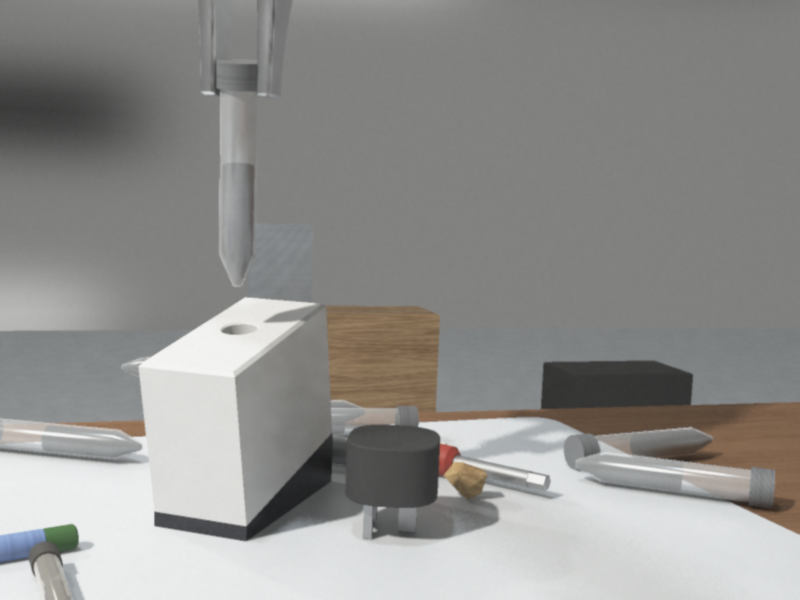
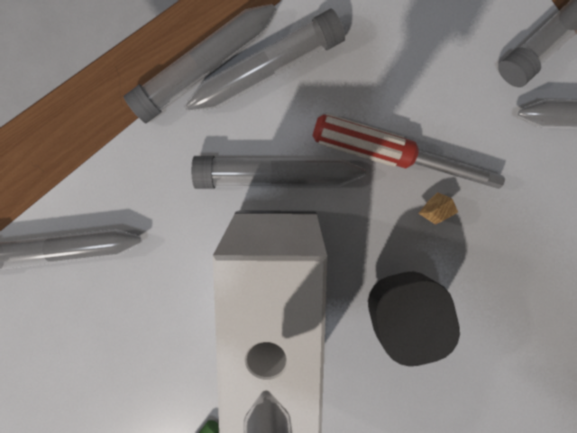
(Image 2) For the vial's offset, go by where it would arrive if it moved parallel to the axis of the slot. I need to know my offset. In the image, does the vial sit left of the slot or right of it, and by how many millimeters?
Right of it, 0.9 mm

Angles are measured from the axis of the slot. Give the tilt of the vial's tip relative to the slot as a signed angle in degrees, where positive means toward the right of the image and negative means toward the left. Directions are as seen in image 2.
-5°

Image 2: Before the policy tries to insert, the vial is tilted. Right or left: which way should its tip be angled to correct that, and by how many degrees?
Right, 5 degrees

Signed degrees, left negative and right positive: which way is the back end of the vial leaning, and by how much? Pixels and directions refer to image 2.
+5°
